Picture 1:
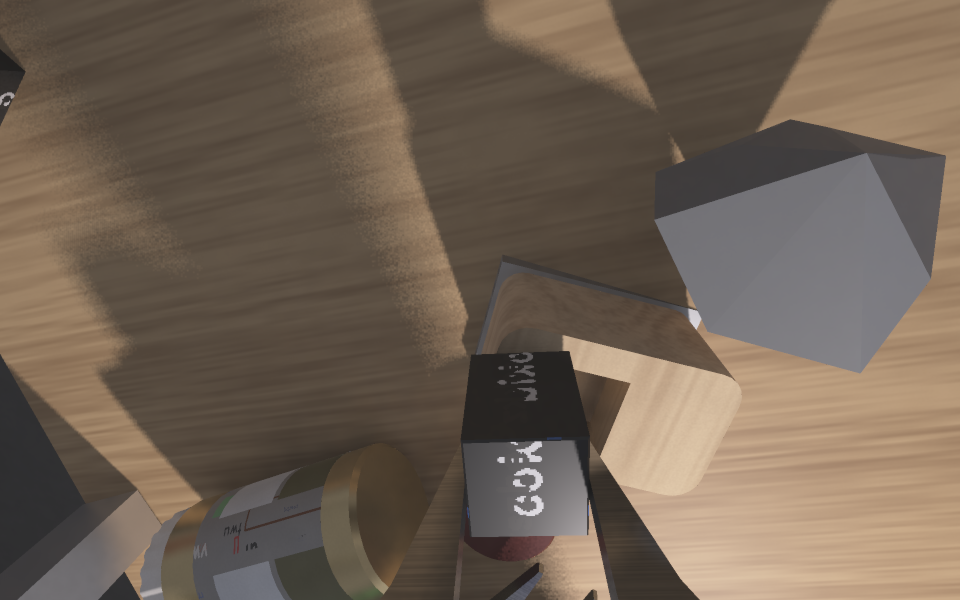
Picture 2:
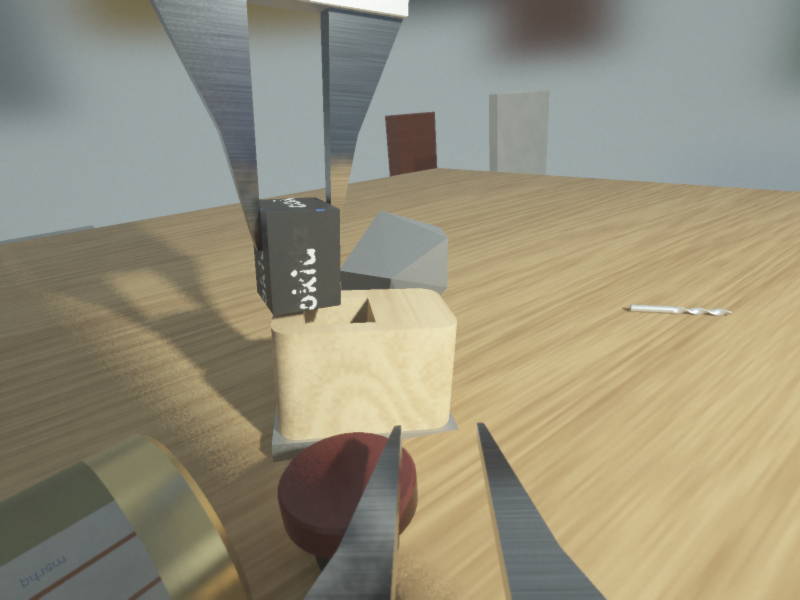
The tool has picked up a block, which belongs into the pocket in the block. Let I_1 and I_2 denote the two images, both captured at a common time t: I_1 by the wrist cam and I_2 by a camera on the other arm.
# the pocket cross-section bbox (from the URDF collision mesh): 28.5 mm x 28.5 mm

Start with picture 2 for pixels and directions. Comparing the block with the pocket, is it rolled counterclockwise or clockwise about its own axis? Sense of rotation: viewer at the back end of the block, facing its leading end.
Counterclockwise
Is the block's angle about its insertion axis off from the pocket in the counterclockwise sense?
Yes.
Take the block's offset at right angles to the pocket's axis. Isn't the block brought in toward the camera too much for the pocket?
No
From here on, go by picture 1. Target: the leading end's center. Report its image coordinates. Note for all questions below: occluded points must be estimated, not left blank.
[521, 393]
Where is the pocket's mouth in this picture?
[569, 411]
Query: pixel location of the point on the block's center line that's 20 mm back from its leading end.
[523, 435]
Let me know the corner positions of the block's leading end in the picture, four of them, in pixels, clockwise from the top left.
[473, 355], [567, 351], [567, 430], [479, 433]
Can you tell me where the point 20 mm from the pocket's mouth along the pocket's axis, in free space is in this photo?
[578, 453]
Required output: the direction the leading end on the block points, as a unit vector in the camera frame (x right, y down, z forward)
[0.04, -0.38, 0.92]
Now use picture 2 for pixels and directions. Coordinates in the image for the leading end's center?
[298, 299]
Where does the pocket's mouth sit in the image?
[338, 310]
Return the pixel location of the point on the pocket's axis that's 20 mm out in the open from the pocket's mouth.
[337, 264]
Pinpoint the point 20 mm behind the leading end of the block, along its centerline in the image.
[295, 253]
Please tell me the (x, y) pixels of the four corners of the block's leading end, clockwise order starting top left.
[258, 293], [318, 285], [339, 305], [274, 315]
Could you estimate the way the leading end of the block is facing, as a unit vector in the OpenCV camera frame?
[-0.03, 0.93, 0.36]
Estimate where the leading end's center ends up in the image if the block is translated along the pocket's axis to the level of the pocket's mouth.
[298, 307]
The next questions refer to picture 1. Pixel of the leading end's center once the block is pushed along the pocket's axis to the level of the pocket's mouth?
[521, 387]
